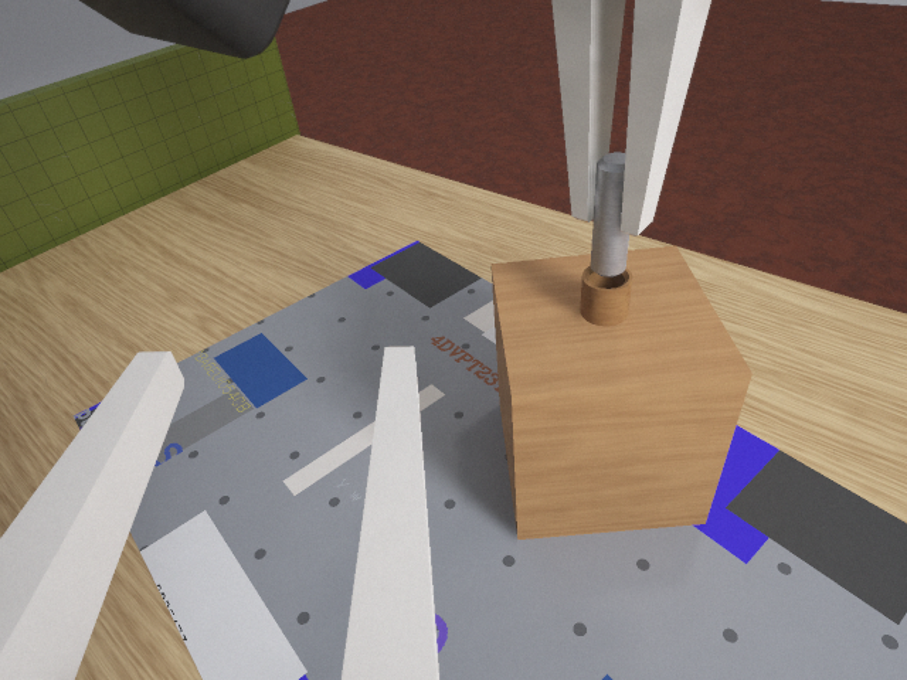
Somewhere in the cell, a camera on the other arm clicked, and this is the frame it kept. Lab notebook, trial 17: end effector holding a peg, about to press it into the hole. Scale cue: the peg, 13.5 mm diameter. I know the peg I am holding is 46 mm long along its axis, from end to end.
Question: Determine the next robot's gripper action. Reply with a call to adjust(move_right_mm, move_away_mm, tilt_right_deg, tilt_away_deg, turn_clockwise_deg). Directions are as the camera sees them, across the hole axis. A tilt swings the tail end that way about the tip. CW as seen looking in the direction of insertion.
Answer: adjust(0.0, 0.0, 0, 0, 0)
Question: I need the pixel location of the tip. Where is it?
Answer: [607, 270]
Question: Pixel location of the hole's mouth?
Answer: [607, 276]
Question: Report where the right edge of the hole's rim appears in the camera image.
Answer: [625, 277]
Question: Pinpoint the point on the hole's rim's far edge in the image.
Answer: [608, 266]
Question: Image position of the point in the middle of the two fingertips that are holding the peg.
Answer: [611, 222]
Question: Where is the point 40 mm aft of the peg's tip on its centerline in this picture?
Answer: [615, 175]
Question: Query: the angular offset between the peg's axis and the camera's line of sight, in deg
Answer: 55.7 degrees
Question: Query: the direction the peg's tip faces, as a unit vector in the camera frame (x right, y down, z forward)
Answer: [0.09, 0.76, 0.65]
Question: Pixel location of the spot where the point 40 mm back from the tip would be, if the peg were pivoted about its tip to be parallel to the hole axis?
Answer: [615, 175]
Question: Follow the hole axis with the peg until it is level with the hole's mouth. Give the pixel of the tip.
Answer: [607, 276]
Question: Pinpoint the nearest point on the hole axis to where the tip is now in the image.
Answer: [607, 270]
